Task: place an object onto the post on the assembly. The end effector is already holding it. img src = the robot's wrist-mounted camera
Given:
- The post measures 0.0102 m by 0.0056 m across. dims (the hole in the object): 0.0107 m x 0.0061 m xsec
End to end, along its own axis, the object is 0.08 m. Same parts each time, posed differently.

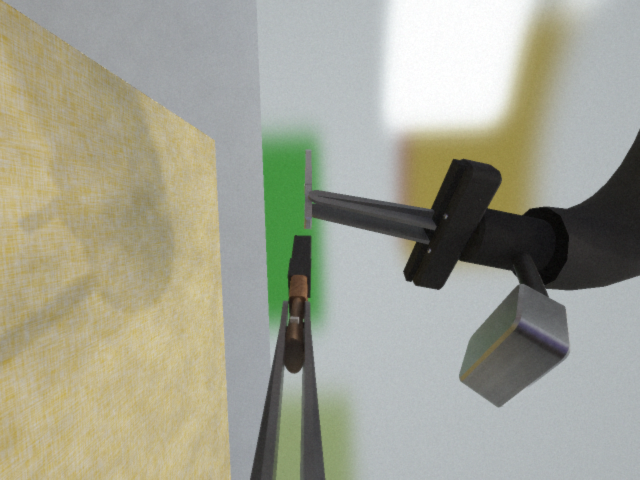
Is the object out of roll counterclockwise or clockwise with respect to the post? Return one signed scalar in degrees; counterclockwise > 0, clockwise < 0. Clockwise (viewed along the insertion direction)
+2

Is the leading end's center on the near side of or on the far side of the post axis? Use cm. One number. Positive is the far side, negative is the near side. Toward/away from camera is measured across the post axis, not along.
+0.06

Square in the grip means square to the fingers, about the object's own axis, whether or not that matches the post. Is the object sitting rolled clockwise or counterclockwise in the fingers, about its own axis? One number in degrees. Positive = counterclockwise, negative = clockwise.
+3

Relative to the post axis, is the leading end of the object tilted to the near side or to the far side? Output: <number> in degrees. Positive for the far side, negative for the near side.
-3

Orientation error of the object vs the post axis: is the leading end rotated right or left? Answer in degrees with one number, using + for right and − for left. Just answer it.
+2

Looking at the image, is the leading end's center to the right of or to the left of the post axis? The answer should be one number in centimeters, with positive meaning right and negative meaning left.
-0.32

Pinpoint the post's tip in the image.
x=308, y=224

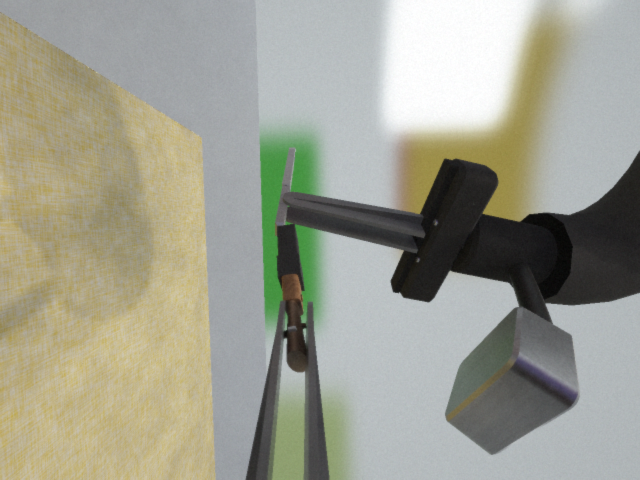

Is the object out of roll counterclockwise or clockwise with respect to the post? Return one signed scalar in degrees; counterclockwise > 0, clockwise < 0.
+10

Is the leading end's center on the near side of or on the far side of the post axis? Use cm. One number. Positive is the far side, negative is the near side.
-0.19

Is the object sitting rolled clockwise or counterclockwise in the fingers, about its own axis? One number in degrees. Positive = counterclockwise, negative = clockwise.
+10

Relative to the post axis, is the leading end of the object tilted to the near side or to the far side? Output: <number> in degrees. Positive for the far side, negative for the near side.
-13

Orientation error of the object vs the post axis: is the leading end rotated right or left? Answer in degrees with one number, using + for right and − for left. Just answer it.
-8

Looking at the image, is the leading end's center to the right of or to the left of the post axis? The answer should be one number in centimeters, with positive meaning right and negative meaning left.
+0.56

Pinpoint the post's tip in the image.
x=279, y=230

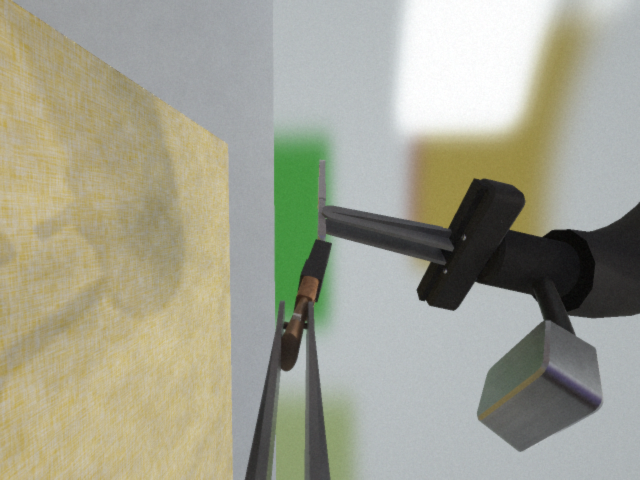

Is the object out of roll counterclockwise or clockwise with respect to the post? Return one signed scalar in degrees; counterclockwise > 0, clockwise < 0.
-5

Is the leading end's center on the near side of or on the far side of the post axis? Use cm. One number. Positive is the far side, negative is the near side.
-0.38

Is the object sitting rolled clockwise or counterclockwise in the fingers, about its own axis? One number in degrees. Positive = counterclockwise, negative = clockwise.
-5

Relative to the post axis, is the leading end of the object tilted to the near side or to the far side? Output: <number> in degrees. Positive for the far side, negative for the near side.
+1

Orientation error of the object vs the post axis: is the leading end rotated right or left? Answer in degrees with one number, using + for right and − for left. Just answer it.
+10

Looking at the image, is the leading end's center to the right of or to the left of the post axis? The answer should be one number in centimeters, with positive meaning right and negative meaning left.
+0.04

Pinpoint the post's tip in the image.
x=321, y=242

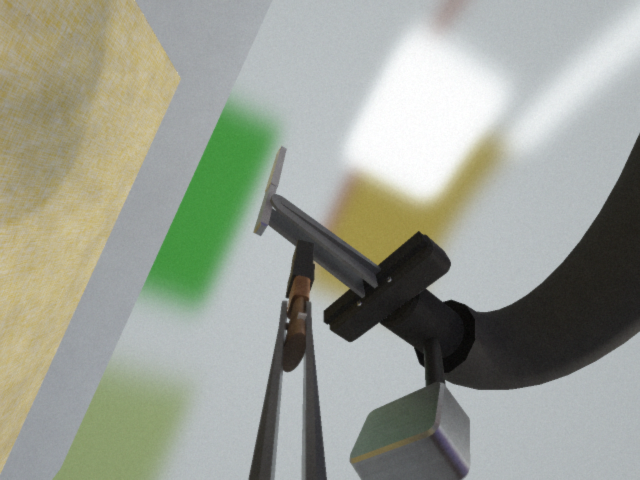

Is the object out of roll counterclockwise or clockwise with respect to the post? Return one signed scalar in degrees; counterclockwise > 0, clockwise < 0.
+17

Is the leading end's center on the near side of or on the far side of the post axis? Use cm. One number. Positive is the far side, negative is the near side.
+1.12

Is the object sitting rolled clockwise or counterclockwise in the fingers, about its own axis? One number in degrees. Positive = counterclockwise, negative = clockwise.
-12

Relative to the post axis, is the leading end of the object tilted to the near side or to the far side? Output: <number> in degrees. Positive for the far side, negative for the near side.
+2

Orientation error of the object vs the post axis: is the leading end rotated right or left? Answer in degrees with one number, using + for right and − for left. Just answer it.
+2

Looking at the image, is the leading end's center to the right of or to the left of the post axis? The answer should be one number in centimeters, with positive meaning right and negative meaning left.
+2.92

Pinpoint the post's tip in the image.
x=260, y=229

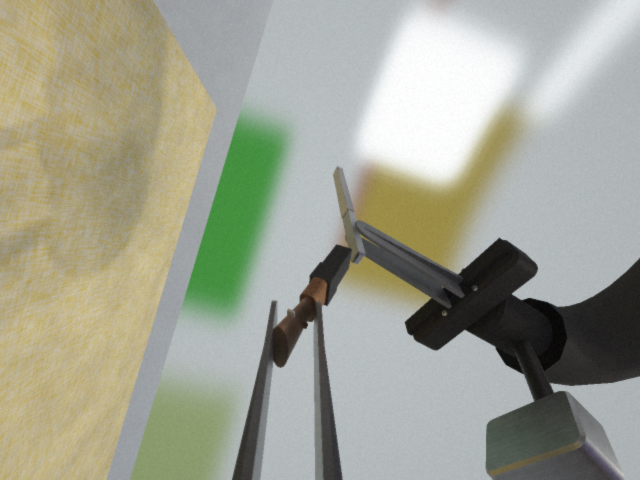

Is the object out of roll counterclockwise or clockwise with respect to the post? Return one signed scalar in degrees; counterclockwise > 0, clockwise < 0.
+21

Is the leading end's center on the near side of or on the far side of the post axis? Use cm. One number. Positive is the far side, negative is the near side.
-0.71

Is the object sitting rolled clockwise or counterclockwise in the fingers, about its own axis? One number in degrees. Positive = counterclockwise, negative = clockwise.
0

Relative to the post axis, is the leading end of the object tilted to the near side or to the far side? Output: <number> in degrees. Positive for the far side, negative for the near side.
+9

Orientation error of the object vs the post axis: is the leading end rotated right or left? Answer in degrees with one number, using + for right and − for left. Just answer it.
+24

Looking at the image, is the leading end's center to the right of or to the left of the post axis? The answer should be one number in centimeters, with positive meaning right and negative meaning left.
-0.99

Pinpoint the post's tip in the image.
x=358, y=259

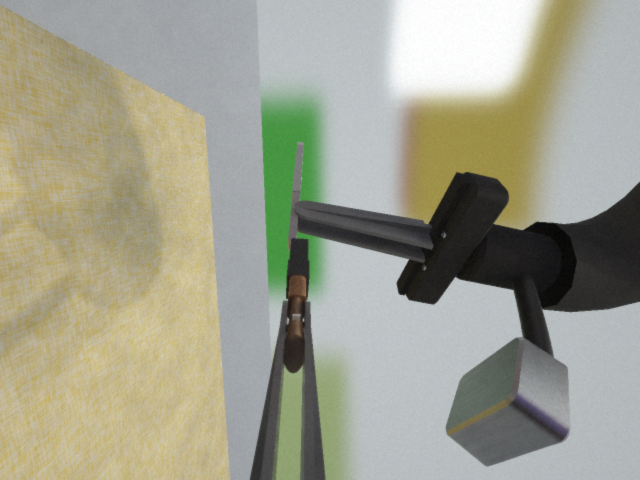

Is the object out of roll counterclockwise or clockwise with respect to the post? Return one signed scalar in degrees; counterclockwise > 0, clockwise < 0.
0

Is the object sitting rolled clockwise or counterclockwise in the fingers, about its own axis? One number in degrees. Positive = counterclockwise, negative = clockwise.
0

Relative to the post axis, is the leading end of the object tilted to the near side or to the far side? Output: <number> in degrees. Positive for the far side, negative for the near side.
+6

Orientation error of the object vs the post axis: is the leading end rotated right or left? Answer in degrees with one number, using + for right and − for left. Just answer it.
0

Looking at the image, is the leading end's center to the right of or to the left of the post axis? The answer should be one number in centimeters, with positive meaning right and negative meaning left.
+0.50

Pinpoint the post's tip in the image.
x=292, y=245

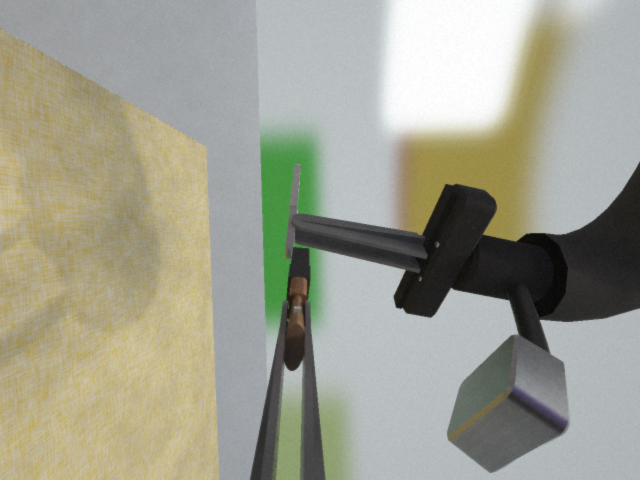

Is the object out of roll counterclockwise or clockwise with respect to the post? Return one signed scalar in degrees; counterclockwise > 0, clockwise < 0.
-2

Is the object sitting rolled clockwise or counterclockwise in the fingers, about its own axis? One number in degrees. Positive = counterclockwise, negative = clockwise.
-2

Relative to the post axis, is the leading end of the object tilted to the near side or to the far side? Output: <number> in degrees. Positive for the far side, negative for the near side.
+8

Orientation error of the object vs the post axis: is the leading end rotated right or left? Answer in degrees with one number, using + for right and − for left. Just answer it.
+1

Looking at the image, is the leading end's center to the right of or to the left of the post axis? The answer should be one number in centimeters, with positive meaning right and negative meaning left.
+0.77

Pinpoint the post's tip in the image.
x=289, y=254
